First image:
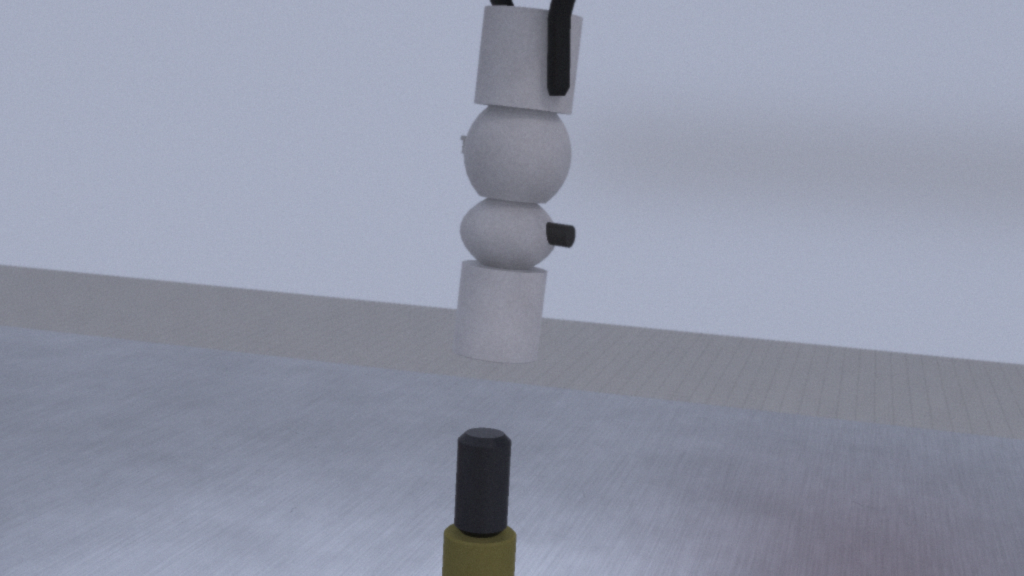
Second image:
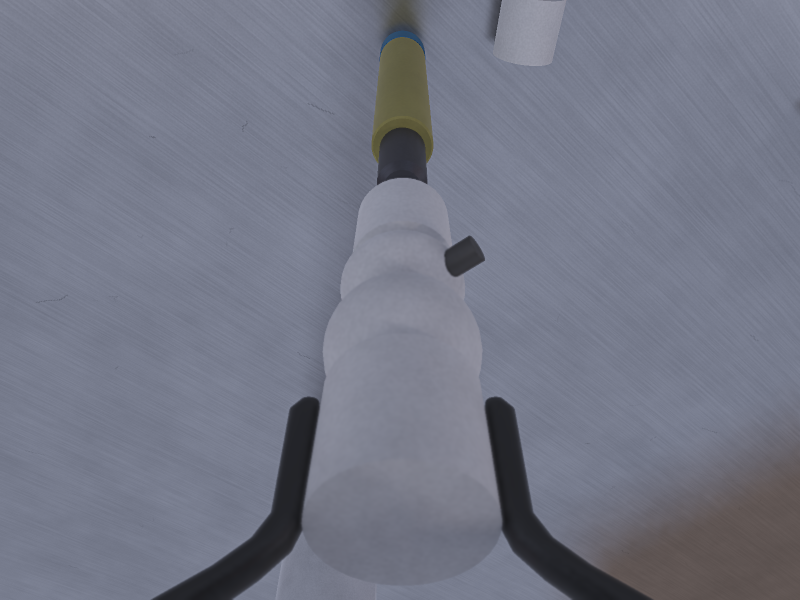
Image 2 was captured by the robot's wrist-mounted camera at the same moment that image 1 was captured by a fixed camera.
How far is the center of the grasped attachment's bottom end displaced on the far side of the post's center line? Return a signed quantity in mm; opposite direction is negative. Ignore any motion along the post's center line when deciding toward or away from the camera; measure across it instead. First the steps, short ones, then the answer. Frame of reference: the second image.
The second image: leading end at (403, 219), post at (402, 187)
The first image: leading end at (494, 355), post at (484, 432)
Let g be the gap along the axis, d the offset away from the second image's camera, and s the offset to the right in the second image
s ≈ 0.2 mm
In the second image it looks 7.7 mm out along the axis: 0.45 g + 0.89 d = 7.7
In the first image it looks 19.4 mm out along the axis: 0.96 g - 0.12 d - 0.24 s = 19.4
Solving: g = 20.1 mm, d = -1.5 mm
=> -1.5
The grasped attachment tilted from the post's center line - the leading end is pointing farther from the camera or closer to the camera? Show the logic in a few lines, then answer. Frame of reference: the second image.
Leading end at (403, 219)
50 mm back along its center line: (402, 350)
If it were straight, that would be at (403, 366)
The difference has a component of 15.9 px closer to the camera
At about 4.32 px/mm, that's 15.9 / 4.32 = 3.7 mm
Its tail end leans asin(3.7 / 50) = 4° that way, so its leading end points farther from the camera
=> Farther
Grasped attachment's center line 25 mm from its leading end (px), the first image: (505, 256)
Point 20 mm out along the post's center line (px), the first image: (488, 355)
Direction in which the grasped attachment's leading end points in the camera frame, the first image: [-0.11, 0.99, 0.12]
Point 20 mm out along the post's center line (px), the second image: (402, 225)
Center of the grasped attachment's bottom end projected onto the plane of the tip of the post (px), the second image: (403, 181)
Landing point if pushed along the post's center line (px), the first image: (490, 432)
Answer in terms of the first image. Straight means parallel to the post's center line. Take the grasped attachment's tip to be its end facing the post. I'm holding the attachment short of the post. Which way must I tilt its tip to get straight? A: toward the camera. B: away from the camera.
B
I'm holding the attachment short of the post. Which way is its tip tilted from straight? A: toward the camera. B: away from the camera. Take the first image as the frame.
A
